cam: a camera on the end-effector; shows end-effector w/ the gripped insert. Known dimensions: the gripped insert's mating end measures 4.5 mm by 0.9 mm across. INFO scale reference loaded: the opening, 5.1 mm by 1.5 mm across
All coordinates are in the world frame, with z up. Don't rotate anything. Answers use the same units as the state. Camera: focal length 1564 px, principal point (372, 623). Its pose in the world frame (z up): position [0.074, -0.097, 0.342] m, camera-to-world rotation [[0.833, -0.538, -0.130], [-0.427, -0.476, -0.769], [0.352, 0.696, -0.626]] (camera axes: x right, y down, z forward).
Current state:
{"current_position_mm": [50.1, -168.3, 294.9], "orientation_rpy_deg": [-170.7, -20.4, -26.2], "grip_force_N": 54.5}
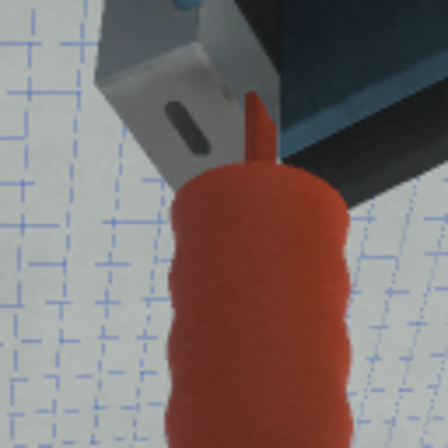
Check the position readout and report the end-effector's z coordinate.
294.9
